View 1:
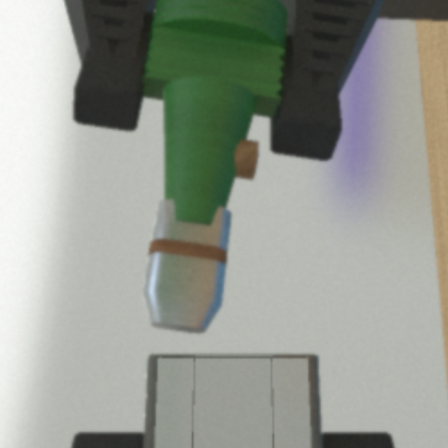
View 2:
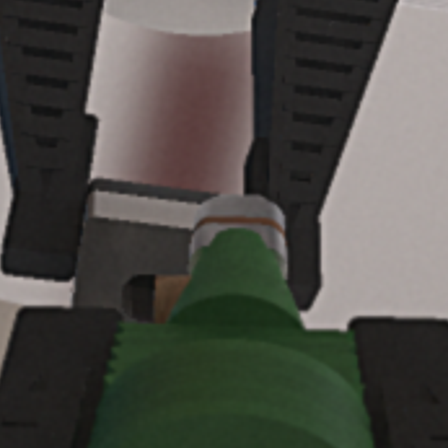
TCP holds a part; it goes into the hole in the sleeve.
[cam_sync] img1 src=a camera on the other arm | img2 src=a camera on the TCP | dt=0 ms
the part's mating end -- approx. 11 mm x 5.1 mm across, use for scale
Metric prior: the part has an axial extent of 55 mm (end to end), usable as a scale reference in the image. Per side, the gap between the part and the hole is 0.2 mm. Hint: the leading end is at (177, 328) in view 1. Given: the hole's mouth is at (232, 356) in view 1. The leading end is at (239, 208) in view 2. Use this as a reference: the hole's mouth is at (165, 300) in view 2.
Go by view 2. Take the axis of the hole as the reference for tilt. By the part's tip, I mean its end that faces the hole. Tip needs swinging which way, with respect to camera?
Away from the camera.
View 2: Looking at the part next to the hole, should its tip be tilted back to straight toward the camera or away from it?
Its tip should be tilted back away from the camera.
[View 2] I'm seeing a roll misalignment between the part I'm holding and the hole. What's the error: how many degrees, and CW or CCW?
8° CCW
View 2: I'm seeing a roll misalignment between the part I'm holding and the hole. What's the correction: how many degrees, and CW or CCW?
8° CW
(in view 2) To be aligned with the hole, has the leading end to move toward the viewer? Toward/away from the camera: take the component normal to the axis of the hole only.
No
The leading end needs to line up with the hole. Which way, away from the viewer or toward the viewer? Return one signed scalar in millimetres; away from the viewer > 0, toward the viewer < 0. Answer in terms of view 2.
8.1
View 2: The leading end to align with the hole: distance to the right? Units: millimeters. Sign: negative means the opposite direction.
-11.9
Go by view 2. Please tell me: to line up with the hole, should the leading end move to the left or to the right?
Left
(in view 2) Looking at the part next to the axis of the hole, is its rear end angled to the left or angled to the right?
Left
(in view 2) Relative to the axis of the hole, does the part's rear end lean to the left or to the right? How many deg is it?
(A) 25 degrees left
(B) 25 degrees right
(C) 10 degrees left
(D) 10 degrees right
C
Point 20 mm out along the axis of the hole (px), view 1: (232, 217)
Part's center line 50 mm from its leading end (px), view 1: (220, 23)
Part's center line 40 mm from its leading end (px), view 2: (233, 392)
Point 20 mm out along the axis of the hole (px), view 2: (174, 360)
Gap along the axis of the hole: 3.0 mm
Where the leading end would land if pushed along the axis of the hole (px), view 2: (236, 202)
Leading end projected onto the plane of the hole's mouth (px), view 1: (177, 353)
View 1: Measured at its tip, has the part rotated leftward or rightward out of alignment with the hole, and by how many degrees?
Leftward, 6°
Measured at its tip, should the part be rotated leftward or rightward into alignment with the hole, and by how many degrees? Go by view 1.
Rightward, 6°
